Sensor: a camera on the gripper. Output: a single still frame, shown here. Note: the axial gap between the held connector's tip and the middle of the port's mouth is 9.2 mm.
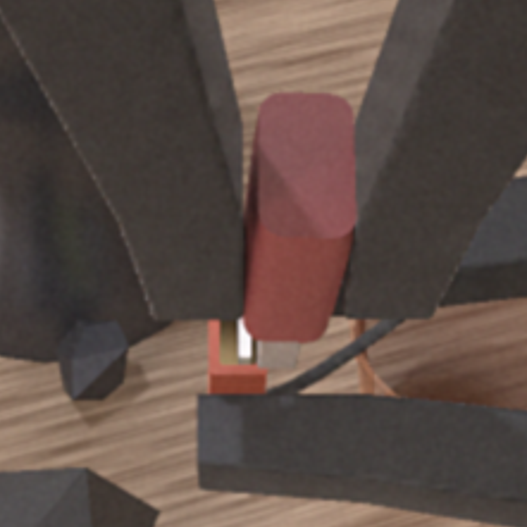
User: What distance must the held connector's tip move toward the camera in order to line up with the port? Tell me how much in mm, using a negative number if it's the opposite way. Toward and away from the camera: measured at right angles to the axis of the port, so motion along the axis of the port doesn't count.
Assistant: -4
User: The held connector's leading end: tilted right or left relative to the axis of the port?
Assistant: left
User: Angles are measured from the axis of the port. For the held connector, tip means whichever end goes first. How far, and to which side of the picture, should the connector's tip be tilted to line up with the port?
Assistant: 2° to the right
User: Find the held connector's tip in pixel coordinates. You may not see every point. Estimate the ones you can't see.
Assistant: (275, 321)
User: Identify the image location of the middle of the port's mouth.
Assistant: (238, 318)
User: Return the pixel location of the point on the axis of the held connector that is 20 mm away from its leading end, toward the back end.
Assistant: (290, 245)
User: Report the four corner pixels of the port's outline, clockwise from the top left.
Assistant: (218, 272), (256, 272), (257, 364), (219, 364)
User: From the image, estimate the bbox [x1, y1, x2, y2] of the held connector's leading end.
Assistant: [256, 274, 295, 369]
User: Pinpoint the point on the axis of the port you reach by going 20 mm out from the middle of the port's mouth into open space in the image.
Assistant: (241, 245)
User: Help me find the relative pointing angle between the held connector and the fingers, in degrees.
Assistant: 4°
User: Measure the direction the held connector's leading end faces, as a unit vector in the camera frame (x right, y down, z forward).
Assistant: [-0.06, 0.23, 0.97]
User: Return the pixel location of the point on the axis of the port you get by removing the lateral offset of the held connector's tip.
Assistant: (239, 286)
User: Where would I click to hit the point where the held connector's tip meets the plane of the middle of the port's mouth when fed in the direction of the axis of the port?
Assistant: (272, 351)
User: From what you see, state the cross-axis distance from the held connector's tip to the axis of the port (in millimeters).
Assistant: 6 mm
